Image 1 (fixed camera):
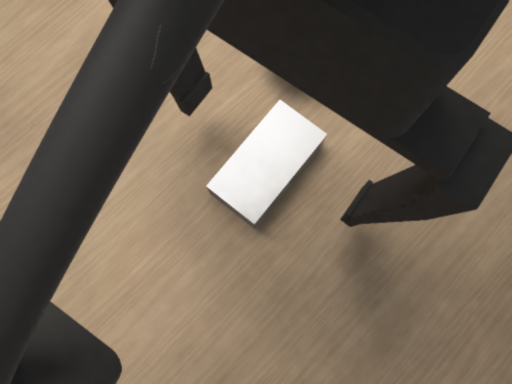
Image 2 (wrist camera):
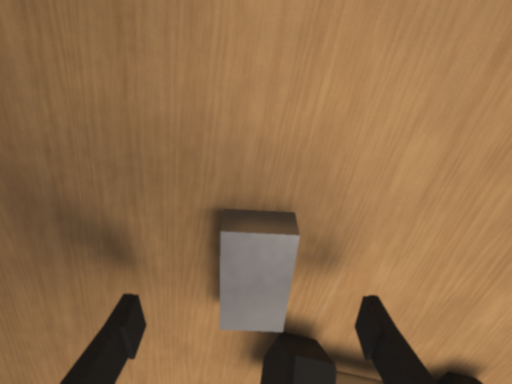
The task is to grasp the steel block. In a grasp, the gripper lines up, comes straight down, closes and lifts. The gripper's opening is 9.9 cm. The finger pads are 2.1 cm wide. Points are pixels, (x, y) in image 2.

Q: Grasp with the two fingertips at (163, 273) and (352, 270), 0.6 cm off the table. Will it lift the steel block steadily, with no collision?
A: Yes.
